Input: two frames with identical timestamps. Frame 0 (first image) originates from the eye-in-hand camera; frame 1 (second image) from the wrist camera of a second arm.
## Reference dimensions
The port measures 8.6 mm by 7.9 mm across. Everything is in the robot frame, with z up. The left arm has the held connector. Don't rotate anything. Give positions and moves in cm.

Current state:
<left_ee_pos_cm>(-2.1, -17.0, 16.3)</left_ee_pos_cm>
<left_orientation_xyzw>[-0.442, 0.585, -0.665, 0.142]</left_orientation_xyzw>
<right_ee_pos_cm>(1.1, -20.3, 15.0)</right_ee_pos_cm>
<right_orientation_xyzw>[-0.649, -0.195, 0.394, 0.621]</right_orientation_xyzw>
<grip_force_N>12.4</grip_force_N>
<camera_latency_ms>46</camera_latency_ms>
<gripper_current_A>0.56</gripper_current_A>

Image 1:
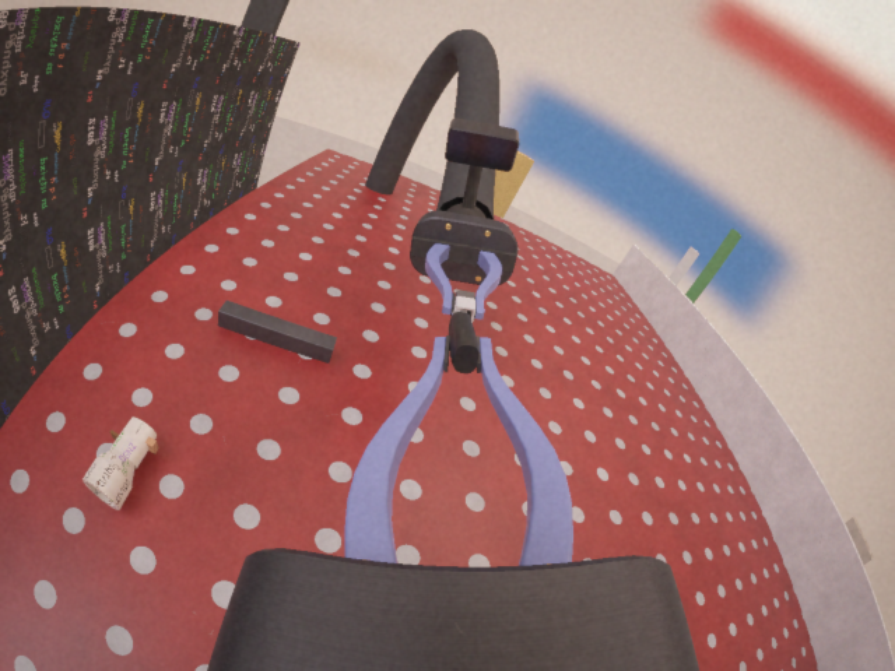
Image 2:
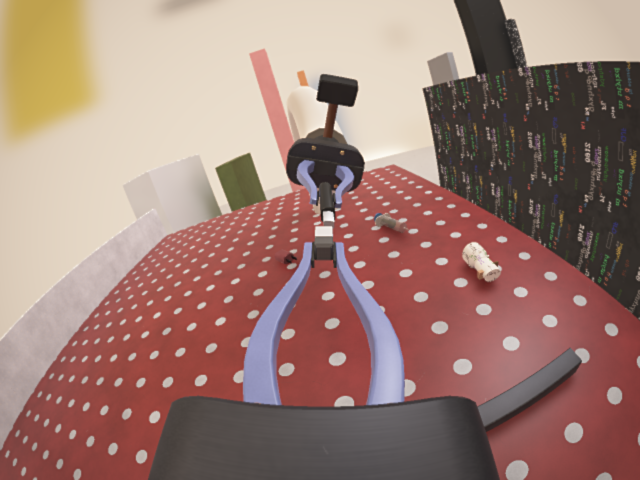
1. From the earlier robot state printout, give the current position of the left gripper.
(-2.1, -17.0, 16.3)
